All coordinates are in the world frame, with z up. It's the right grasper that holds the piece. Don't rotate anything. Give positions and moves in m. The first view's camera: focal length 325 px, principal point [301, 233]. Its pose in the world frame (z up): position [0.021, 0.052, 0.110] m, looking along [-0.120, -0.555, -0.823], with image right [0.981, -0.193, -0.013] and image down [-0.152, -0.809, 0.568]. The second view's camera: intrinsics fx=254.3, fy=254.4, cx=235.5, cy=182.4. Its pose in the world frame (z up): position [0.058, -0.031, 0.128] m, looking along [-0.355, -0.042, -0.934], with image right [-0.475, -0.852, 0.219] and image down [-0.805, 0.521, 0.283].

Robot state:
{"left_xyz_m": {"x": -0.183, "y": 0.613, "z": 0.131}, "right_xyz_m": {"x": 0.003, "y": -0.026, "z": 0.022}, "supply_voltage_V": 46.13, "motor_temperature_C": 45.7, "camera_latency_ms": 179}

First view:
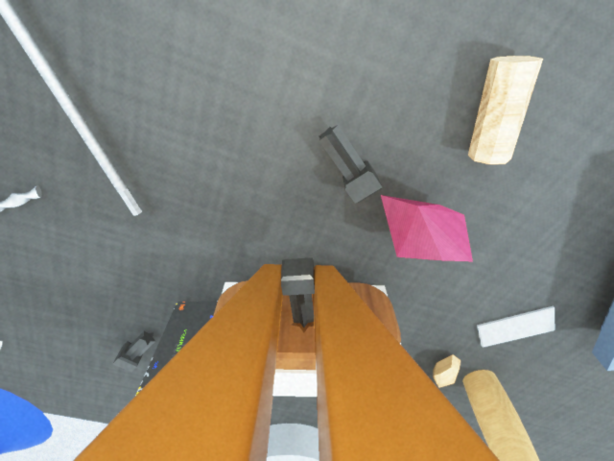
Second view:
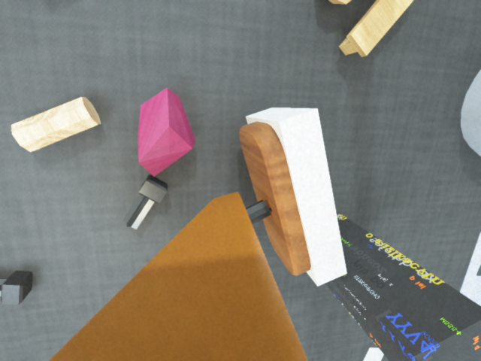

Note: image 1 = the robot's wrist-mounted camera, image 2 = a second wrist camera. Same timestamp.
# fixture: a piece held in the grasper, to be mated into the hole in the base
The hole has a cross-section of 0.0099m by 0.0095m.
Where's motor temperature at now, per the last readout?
45.7 C
